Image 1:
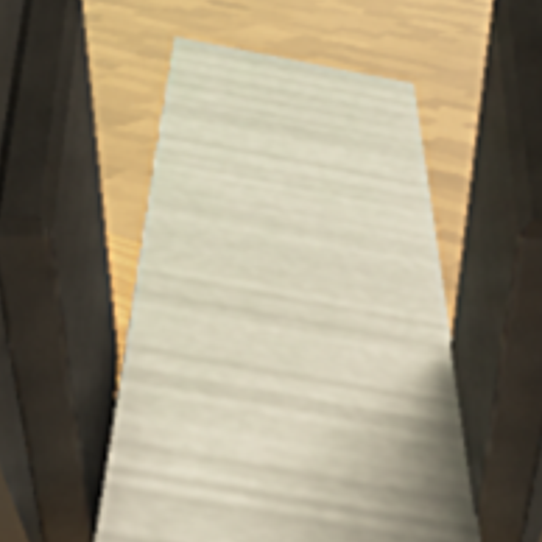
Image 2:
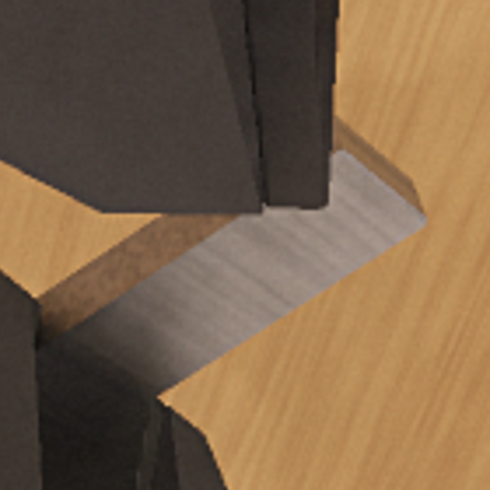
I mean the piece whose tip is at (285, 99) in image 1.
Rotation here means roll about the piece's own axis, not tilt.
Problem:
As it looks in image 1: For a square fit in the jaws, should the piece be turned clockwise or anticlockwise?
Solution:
anticlockwise
